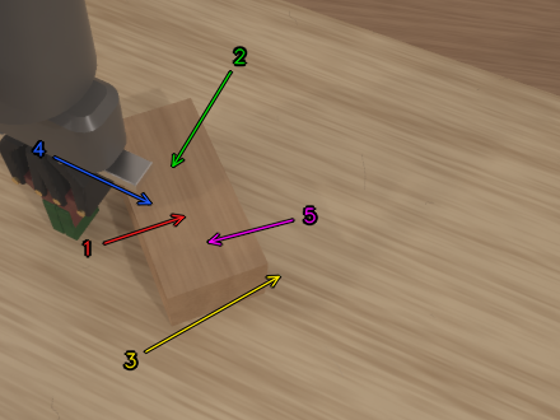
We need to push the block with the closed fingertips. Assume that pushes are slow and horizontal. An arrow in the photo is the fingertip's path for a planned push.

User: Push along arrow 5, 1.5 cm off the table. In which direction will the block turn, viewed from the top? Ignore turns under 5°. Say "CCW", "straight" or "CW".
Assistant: CW
